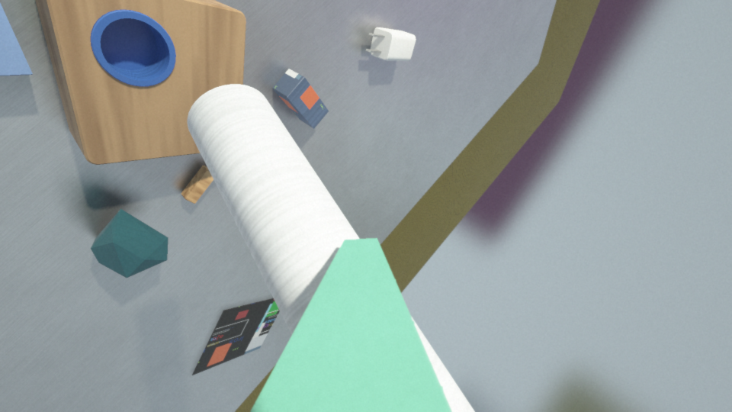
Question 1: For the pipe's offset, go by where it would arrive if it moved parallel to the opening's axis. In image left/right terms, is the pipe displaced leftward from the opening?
Yes
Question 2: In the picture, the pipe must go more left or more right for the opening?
More right
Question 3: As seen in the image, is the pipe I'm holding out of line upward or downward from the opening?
upward
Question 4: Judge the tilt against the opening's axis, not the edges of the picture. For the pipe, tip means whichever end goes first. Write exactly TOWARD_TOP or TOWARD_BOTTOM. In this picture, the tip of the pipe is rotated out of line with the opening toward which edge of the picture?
TOWARD_TOP
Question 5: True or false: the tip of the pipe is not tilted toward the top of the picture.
False
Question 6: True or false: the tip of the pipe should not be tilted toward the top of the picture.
True
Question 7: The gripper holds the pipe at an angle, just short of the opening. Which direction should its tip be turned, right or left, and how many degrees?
Left, 10 degrees
